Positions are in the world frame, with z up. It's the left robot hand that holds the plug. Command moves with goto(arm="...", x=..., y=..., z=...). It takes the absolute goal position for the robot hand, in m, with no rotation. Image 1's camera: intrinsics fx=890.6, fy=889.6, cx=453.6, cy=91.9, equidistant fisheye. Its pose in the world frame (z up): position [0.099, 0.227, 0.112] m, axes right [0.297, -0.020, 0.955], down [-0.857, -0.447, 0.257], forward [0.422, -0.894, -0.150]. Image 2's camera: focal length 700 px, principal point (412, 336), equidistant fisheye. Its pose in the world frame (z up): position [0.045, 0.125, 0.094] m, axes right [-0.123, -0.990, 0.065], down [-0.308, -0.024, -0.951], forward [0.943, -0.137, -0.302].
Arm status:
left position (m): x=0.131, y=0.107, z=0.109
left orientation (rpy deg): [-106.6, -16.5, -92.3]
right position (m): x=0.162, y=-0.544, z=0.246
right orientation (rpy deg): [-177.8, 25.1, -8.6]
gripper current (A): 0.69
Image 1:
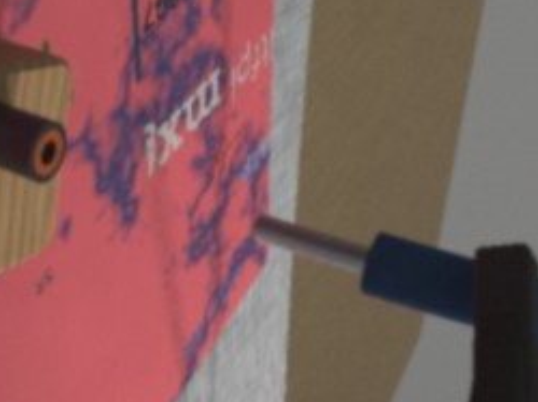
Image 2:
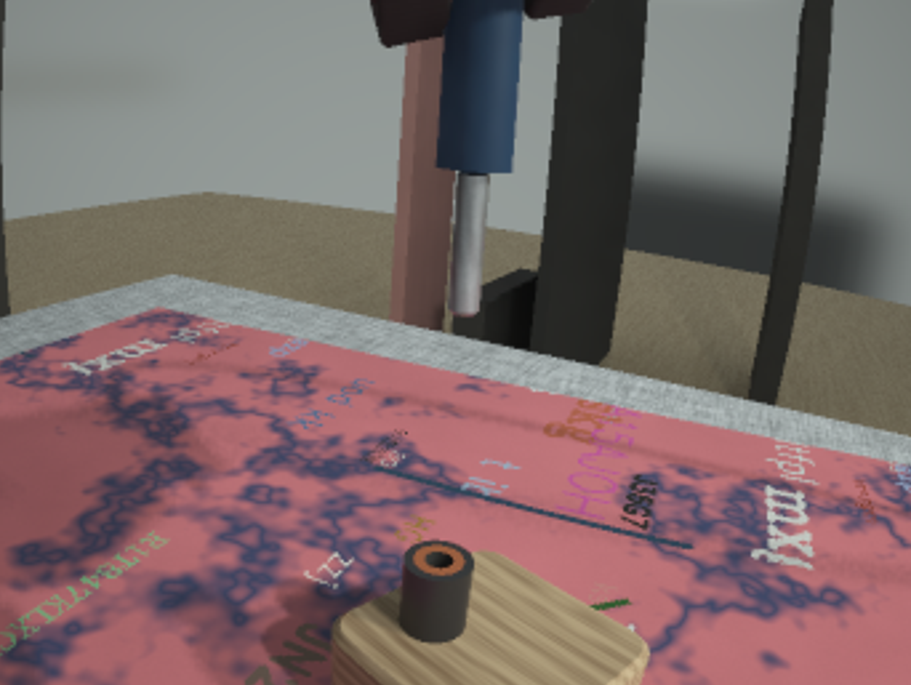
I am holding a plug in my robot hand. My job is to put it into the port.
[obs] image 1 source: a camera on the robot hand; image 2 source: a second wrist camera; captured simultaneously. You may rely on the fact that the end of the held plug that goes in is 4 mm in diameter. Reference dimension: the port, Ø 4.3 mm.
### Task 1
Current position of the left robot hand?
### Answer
x=0.131, y=0.107, z=0.109
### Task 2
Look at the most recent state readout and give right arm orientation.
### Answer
[-177.8, 25.1, -8.6]
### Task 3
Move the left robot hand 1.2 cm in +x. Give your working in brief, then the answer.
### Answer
Now at x=0.131, y=0.107, z=0.109
Move by x=0.012, y=0.000, z=0.000
x: 0.131 + 0.012 = 0.143
y: 0.107 + 0.000 = 0.107
z: 0.109 + 0.000 = 0.109
Answer: goto(arm="left", x=0.143, y=0.107, z=0.109)
